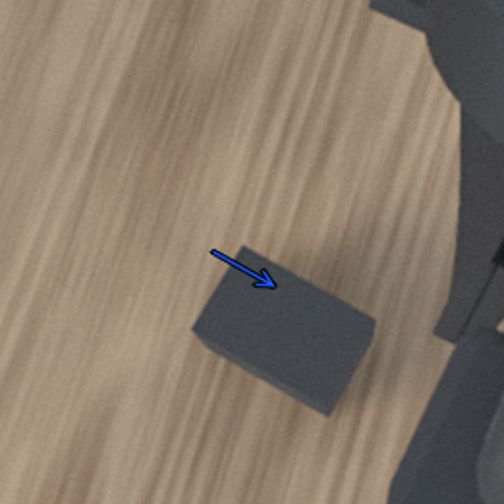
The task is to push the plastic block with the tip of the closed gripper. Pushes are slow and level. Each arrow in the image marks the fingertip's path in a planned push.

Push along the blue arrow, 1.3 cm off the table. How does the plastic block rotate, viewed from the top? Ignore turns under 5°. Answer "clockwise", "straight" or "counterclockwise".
clockwise
